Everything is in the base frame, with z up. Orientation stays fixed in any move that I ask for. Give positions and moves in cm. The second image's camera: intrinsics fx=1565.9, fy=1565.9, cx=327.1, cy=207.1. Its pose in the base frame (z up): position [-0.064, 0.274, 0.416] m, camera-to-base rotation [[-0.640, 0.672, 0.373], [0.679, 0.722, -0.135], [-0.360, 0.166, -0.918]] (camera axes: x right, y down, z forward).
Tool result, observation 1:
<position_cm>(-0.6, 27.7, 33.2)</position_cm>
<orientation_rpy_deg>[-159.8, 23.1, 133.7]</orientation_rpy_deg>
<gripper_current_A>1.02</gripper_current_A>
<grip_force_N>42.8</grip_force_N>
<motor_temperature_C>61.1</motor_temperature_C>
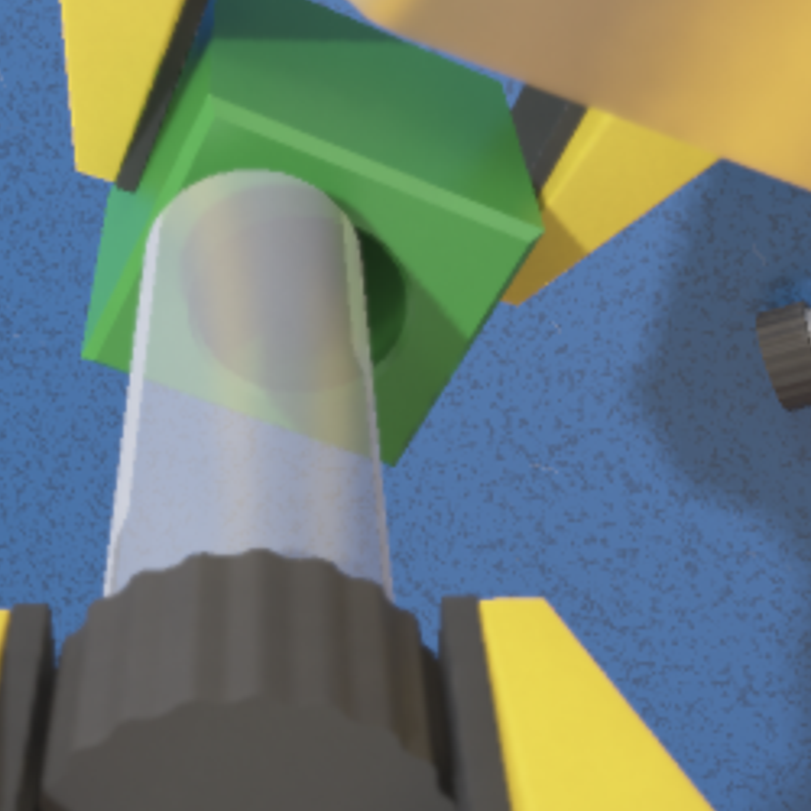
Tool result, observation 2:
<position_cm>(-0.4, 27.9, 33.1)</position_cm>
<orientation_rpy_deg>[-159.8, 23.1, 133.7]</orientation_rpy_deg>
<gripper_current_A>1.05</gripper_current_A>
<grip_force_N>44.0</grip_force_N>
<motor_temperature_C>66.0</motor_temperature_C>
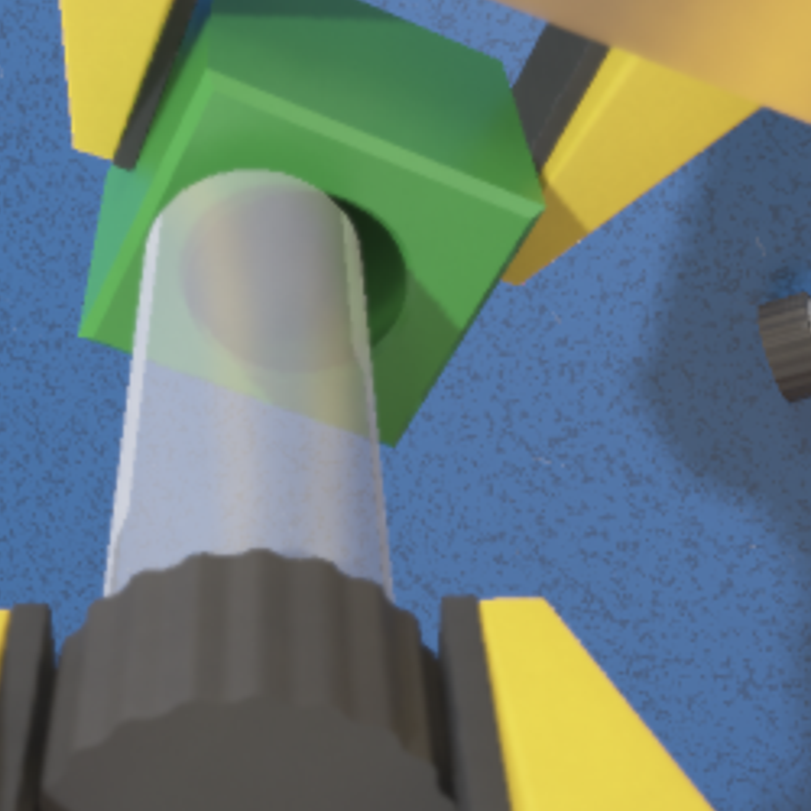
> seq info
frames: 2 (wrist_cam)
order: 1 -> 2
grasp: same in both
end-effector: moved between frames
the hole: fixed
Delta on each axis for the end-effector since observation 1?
(0.2, 0.2, -0.1)
